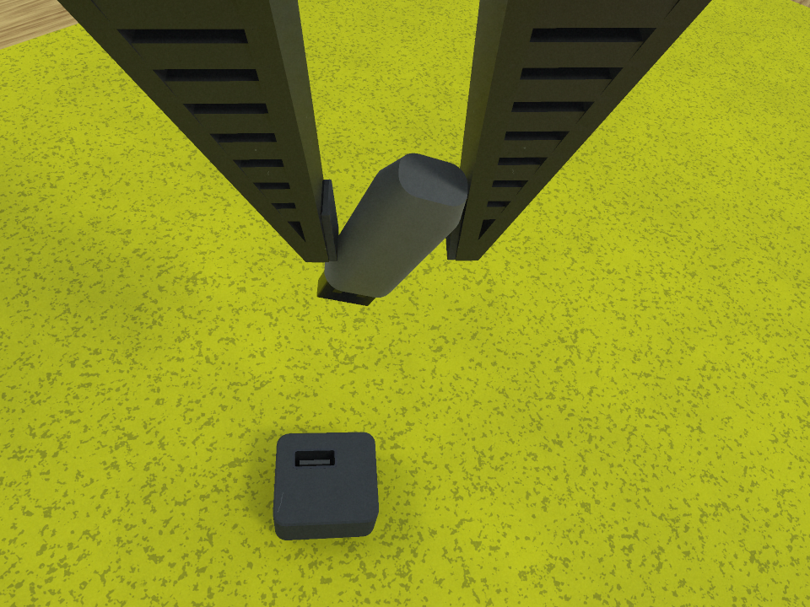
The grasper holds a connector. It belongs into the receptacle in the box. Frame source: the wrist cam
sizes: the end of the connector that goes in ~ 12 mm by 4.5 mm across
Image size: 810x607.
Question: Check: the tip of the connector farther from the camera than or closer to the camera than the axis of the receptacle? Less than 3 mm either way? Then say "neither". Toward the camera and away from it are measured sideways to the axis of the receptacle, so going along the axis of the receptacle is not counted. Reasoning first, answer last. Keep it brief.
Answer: Leading end at (343, 292), receptacle at (314, 458)
Gap along the axis ≈ 76.2 mm
Pushed straight in, it lands at (331, 437)
Its miss has a component of 21.3 px farther from the camera
Scale that way ≈ 2.91 px/mm
Offset = 21.3 / 2.91 = 7.3 mm
Answer: Farther

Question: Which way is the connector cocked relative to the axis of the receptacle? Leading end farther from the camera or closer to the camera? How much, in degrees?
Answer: Farther, 17°

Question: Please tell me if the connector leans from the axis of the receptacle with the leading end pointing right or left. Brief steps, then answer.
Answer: Leading end at (343, 292)
30 mm back along its center line: (389, 234)
If it were straight, that would be at (352, 190)
The difference has a component of 39.2 px right
At about 5.54 px/mm, that's 39.2 / 5.54 = 7.1 mm
Its rear end leans asin(7.1 / 30) = 14° that way, so its leading end points left
Answer: Left

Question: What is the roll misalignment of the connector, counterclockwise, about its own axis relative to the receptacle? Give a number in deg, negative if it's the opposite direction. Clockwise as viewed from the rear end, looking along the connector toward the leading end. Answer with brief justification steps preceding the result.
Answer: Across its leading end, its midline runs from (317, 287) to (368, 297)
Matched to the receptacle, that would run from (317, 289) to (368, 296)
So it's rolled about 3° clockwise
Answer: -3

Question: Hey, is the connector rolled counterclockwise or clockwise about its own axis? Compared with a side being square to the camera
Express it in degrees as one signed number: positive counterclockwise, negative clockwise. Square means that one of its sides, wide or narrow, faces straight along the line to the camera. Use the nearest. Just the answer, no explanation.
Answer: 31

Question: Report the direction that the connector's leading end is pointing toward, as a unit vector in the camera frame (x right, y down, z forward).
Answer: [-0.37, 0.33, 0.87]

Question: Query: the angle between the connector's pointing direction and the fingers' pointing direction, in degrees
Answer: 23°

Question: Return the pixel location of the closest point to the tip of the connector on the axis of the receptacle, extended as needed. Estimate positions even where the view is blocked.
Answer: (319, 317)
